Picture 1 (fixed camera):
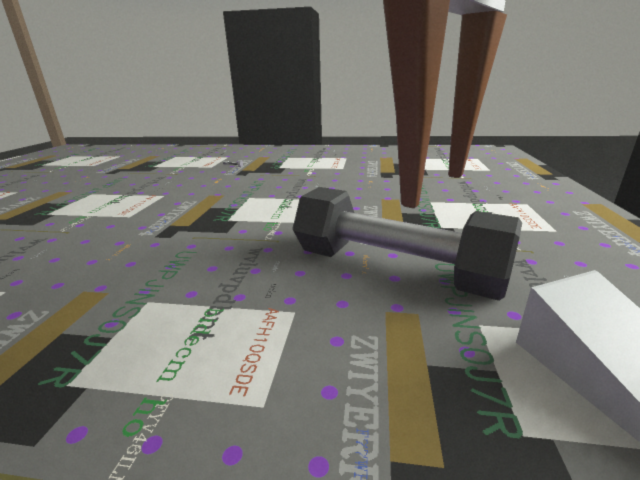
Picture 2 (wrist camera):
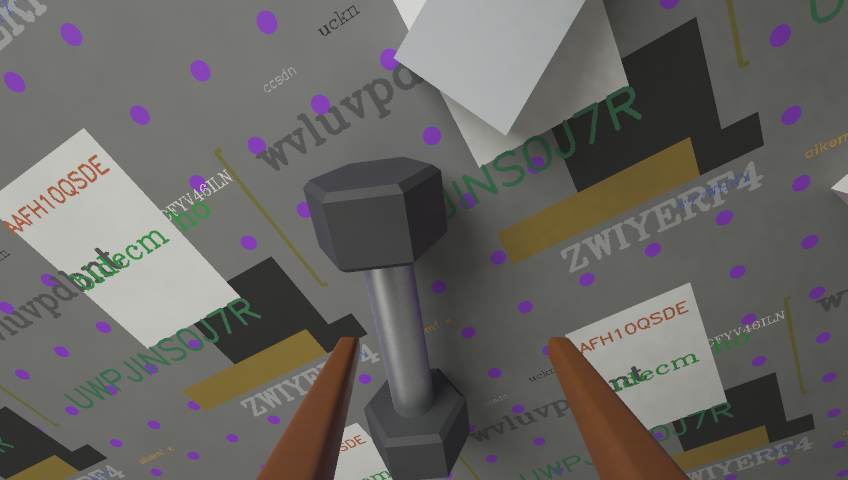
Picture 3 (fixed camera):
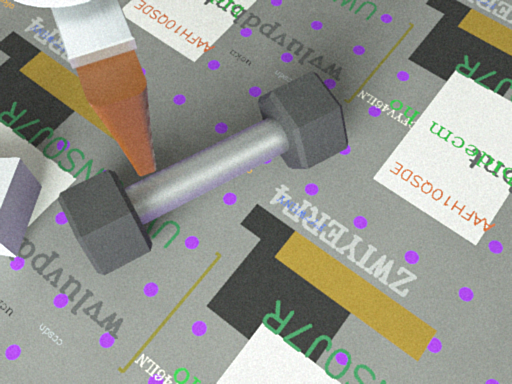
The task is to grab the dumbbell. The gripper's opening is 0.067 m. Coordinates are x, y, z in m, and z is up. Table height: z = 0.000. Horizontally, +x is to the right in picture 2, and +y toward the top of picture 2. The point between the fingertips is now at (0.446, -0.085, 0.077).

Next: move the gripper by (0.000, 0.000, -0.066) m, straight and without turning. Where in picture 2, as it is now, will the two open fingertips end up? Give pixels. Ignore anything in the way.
(379, 258) and (508, 258)

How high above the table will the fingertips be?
0.011 m

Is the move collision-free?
No

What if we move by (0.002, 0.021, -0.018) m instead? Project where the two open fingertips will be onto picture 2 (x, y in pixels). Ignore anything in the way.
(368, 267) and (546, 267)

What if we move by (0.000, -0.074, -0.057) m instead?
(384, 379) and (499, 379)
